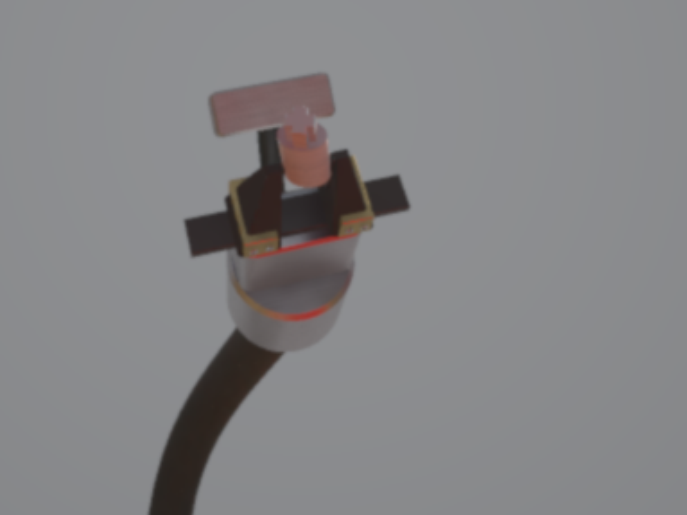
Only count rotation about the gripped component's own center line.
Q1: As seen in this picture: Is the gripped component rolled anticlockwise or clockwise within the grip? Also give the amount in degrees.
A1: clockwise, 18°
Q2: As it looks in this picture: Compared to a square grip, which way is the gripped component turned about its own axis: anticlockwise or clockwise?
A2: clockwise
